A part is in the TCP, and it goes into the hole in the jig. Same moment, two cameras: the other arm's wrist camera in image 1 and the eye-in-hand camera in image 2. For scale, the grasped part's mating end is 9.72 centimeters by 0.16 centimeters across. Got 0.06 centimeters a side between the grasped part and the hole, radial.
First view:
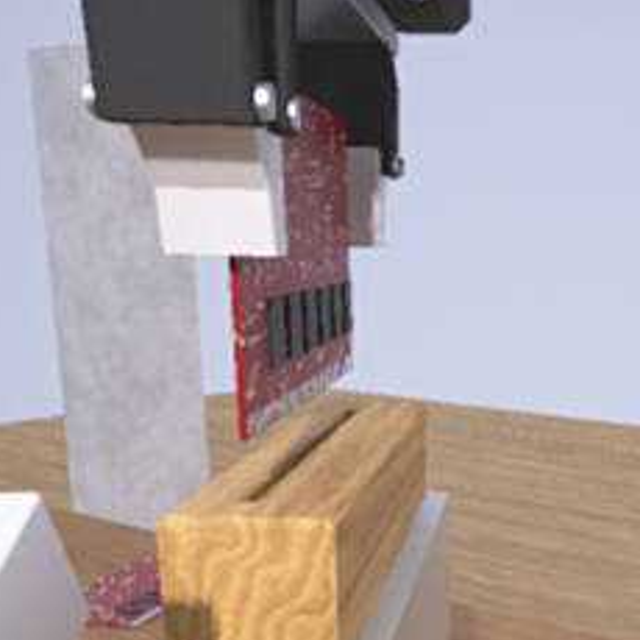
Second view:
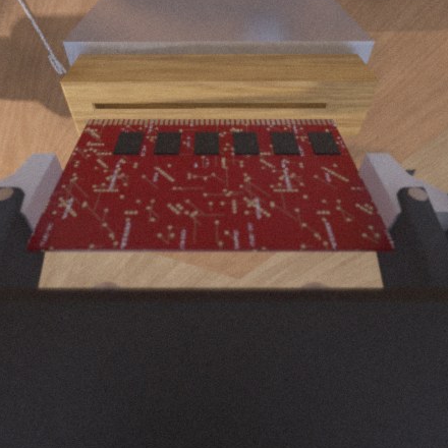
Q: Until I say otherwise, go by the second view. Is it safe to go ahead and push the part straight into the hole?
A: Yes. It's lined up and straight, so slide it straight in.
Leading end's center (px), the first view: [308, 397]
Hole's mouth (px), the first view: [310, 445]
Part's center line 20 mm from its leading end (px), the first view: [304, 300]
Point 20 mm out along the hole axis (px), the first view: [306, 350]
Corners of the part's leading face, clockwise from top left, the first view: [243, 438], [344, 370], [351, 370], [253, 438]
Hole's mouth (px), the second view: [210, 106]
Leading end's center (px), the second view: [210, 120]
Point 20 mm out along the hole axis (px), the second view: [210, 135]
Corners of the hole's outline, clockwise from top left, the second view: [96, 104], [323, 103], [322, 109], [98, 109]
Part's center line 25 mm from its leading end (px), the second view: [210, 162]
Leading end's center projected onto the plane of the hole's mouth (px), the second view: [210, 106]
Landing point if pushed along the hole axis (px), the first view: [310, 445]
